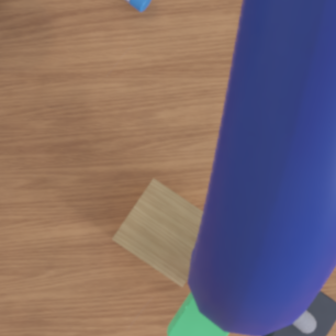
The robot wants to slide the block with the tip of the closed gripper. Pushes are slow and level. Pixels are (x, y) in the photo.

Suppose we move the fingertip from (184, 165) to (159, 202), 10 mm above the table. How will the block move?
It slides, and turns counterclockwise by about 20° (seen from above).
